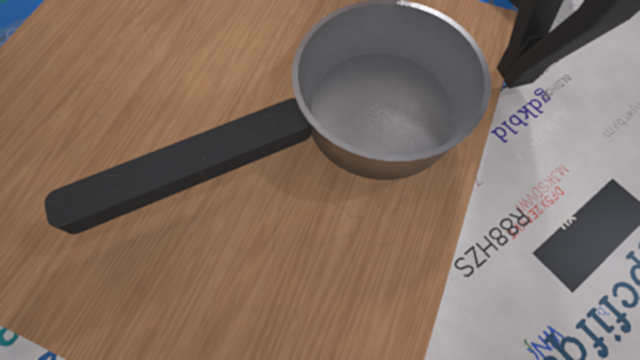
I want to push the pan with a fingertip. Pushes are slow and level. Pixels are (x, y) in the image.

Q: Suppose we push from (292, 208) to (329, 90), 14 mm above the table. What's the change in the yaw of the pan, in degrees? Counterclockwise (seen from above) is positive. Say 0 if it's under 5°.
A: -42
